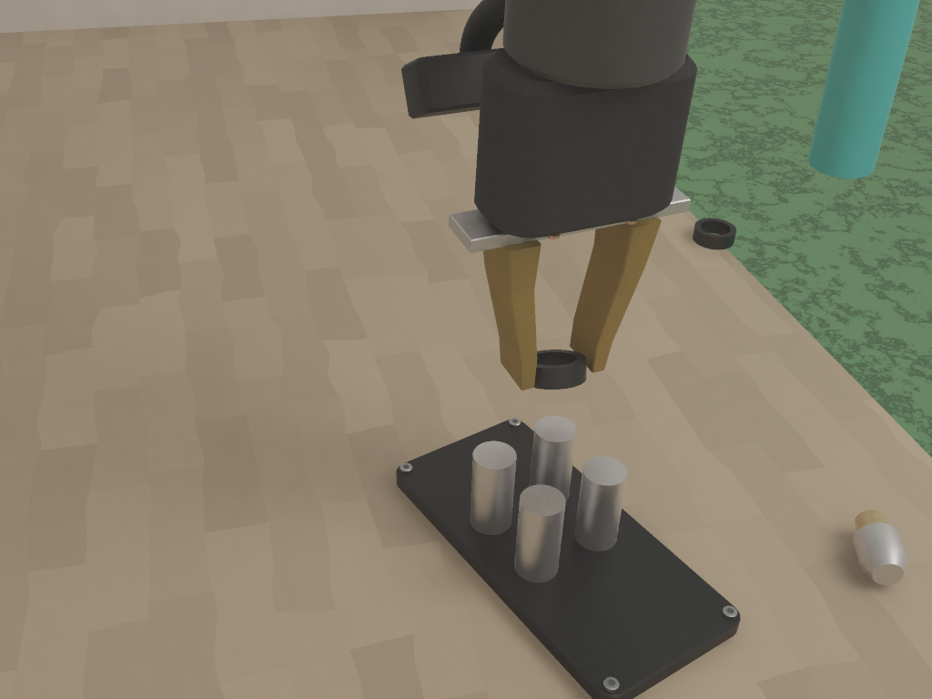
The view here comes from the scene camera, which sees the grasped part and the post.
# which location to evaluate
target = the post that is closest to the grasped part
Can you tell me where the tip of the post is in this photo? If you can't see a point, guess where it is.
(555, 428)
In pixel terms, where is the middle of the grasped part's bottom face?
(553, 379)
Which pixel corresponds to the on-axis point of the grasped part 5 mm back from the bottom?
(553, 368)
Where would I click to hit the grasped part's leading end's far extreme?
(556, 369)
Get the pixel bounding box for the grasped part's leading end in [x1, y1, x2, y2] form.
[521, 370, 586, 389]
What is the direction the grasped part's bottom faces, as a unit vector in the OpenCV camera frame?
[0.04, 0.96, 0.28]
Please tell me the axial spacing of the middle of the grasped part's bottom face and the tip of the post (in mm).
23.9 mm
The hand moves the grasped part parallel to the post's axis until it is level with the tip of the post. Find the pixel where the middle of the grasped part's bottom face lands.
(549, 422)
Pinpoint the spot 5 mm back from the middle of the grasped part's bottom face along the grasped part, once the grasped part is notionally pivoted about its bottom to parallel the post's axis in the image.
(554, 370)
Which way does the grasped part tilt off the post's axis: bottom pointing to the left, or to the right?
Right
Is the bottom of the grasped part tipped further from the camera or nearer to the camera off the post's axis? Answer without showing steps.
Nearer
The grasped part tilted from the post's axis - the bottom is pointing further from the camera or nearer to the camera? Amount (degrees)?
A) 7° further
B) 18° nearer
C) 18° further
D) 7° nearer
B
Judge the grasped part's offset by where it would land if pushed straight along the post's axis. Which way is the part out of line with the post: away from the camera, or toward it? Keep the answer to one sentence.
It is out of line away from the camera.
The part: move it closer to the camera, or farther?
Closer
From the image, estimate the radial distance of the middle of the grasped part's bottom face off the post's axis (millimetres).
5.3 mm
